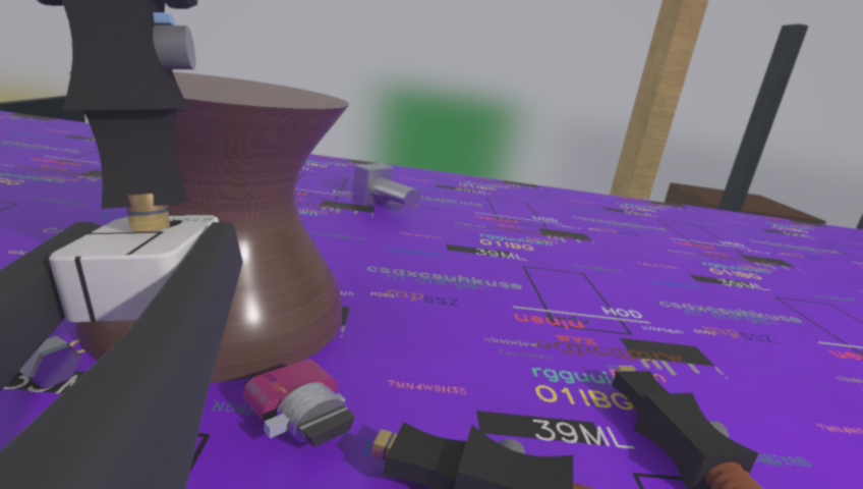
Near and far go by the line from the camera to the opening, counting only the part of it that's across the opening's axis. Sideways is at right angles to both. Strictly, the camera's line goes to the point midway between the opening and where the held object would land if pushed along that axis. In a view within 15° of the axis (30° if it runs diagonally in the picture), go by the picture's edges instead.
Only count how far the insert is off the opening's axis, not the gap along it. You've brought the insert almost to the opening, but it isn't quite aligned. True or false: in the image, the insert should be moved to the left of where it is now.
False
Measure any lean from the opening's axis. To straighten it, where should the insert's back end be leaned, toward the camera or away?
It should be leaned toward the camera.
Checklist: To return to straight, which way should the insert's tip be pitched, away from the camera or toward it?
The tip should be pitched 6° away from the camera.
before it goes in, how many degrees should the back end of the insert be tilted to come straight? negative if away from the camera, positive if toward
+6°
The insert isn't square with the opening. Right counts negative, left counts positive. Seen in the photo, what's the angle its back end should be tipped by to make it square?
2°
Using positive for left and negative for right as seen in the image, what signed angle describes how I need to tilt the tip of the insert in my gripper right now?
-2°
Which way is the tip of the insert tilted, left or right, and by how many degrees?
Left, 2 degrees
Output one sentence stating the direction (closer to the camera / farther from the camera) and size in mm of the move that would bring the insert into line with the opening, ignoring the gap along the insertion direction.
Move it 4.5 mm farther from the camera.
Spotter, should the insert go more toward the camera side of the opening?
No
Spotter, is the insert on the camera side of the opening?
Yes
